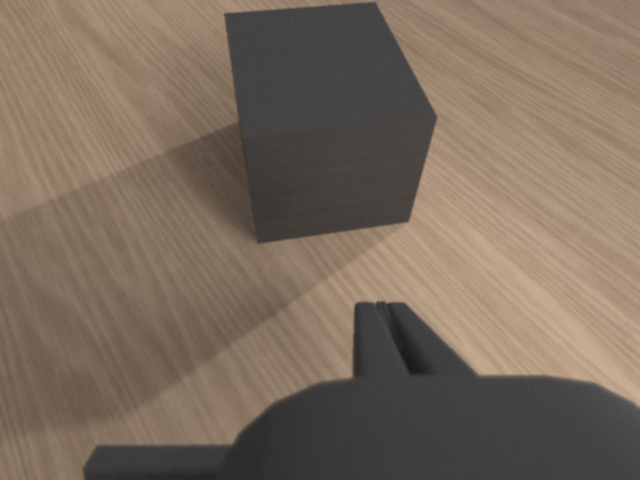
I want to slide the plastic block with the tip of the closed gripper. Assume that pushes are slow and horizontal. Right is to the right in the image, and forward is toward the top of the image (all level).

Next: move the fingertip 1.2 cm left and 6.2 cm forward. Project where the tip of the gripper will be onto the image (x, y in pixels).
(334, 177)

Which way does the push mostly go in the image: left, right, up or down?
up

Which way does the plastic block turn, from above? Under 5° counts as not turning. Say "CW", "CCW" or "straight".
straight

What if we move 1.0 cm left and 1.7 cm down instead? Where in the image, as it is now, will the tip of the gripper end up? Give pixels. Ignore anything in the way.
(341, 351)

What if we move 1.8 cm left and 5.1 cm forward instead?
(319, 198)
